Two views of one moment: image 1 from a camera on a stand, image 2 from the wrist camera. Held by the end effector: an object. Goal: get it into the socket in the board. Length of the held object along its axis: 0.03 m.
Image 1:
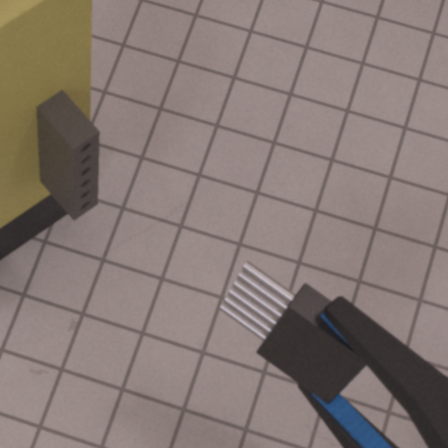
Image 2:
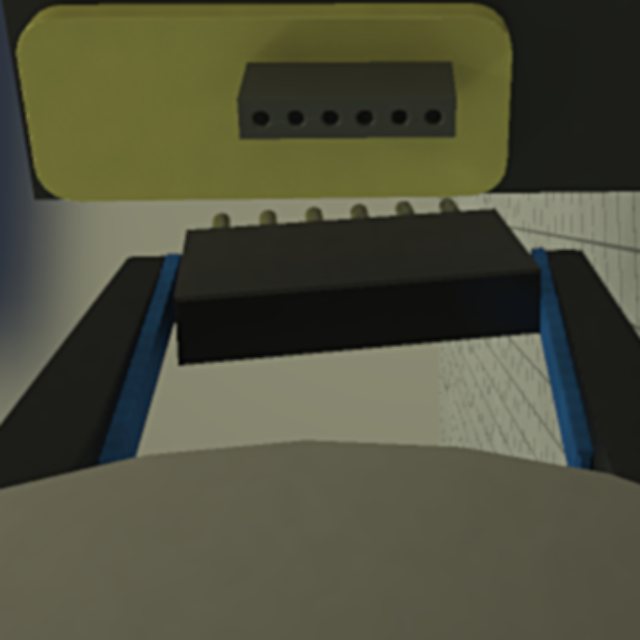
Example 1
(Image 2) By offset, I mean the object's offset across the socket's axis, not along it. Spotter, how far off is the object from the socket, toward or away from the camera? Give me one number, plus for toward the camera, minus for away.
+8.4 mm

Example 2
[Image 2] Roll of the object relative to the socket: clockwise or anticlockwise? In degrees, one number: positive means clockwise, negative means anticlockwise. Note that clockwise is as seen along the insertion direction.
0

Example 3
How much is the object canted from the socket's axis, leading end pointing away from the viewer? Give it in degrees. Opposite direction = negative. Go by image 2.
17

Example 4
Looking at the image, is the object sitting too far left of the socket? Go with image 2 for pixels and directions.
Yes
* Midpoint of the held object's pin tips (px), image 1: (232, 285)
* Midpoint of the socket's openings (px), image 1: (86, 178)
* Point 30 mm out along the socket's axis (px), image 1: (176, 281)
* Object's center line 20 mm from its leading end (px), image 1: (314, 343)
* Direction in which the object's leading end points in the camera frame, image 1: [-0.80, -0.58, 0.14]
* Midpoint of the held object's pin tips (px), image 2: (336, 213)
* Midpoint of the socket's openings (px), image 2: (347, 118)
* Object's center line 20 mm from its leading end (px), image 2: (353, 275)
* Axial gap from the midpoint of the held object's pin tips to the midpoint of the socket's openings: 37.6 mm
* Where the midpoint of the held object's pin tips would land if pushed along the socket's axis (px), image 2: (347, 67)
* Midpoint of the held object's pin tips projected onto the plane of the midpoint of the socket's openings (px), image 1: (117, 156)

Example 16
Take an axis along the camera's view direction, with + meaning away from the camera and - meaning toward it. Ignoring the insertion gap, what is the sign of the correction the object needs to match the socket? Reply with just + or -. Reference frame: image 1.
-

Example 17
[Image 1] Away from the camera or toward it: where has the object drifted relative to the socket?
Away from it
